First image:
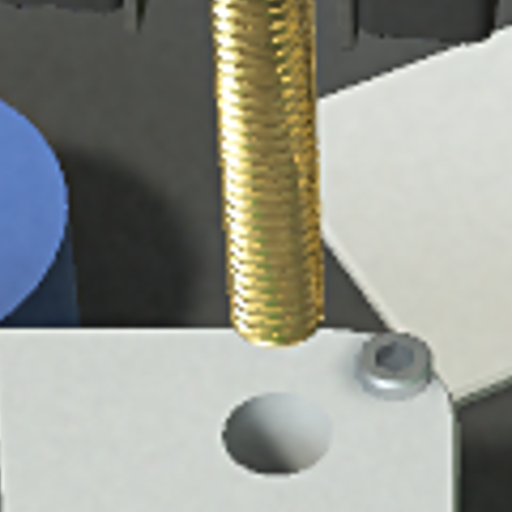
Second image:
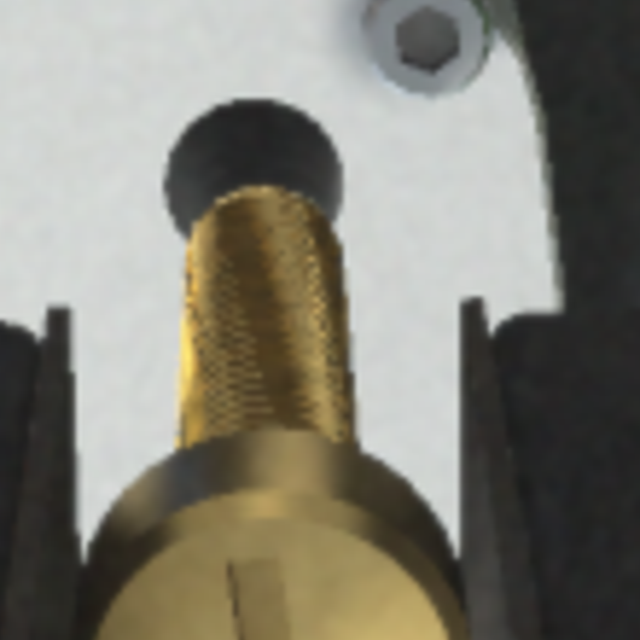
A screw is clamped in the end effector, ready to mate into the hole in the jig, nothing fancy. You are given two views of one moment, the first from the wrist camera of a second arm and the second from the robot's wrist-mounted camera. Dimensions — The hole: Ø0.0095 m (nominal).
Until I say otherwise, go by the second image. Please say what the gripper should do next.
It's lined up and straight, so slide it straight in.
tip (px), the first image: (278, 316)
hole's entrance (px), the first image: (278, 433)
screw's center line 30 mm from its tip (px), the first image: (264, 54)
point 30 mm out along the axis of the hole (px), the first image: (264, 188)
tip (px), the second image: (264, 261)
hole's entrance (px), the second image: (254, 185)
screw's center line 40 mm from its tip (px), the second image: (269, 566)
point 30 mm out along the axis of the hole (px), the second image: (256, 375)
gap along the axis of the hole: 14 mm
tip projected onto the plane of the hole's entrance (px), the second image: (262, 176)
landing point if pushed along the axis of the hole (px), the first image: (284, 430)
